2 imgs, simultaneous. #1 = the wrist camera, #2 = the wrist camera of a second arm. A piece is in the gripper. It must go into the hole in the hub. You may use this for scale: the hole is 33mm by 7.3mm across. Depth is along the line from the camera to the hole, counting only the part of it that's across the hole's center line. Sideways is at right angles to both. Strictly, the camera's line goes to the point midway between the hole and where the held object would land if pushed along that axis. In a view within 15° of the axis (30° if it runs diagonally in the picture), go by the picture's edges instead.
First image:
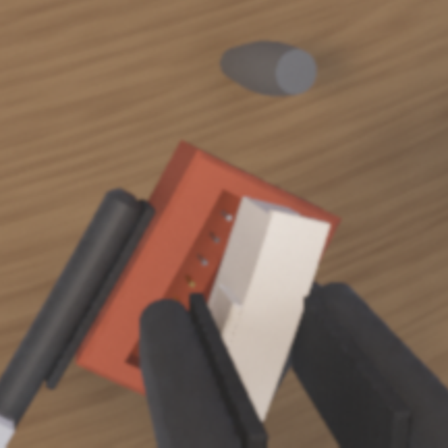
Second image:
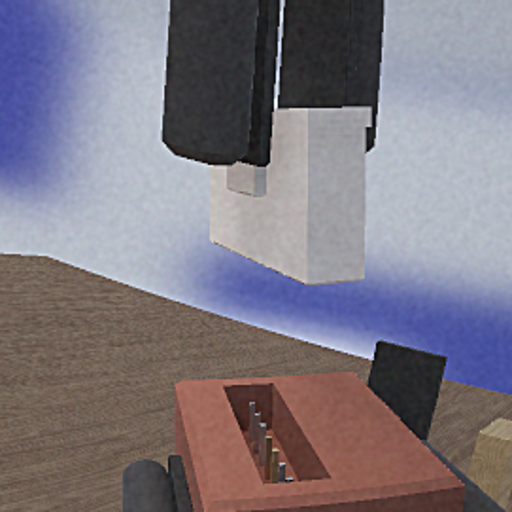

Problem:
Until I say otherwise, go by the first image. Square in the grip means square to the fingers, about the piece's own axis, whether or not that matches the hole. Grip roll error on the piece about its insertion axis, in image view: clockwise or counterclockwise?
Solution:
clockwise

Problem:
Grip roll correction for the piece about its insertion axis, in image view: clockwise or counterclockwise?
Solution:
counterclockwise

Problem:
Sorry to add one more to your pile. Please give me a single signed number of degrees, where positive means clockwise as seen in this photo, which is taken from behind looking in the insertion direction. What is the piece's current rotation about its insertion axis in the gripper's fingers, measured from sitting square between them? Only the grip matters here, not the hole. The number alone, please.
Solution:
19.0

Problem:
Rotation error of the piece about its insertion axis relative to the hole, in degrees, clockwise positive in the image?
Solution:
-11.2

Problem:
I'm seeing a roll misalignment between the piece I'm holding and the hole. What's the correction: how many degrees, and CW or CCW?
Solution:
11.2° CW

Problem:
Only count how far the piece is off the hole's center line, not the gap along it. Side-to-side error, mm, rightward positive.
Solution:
2.6 mm

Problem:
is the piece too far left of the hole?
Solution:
no
